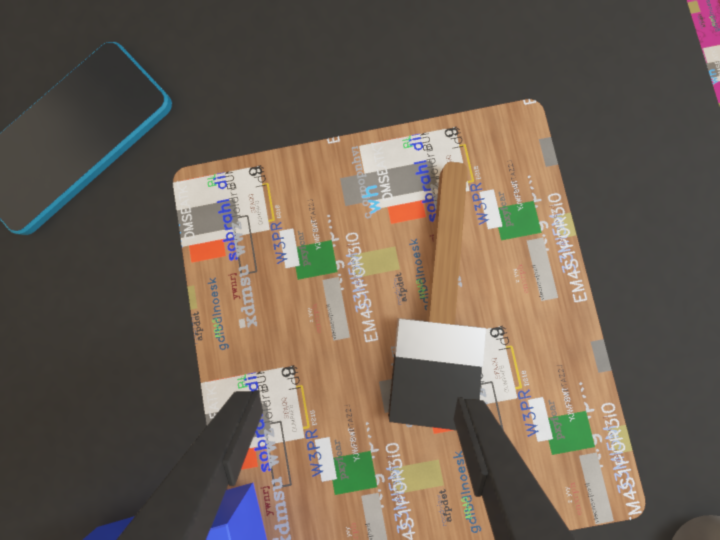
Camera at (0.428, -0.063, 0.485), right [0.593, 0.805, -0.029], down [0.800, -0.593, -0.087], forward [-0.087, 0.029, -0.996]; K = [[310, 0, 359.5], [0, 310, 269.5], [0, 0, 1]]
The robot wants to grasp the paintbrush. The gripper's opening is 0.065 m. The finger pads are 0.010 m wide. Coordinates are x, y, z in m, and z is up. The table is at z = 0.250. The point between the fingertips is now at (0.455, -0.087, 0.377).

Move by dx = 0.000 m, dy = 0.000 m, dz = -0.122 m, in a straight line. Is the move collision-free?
No

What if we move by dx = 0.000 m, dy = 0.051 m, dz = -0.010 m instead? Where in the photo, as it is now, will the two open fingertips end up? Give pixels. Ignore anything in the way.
(380, 310) and (556, 315)

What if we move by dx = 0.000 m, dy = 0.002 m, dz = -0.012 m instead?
(277, 388) and (451, 394)

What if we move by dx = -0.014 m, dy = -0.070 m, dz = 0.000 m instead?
(68, 492) and (259, 501)

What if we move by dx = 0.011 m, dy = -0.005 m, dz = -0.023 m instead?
(286, 411) and (447, 417)
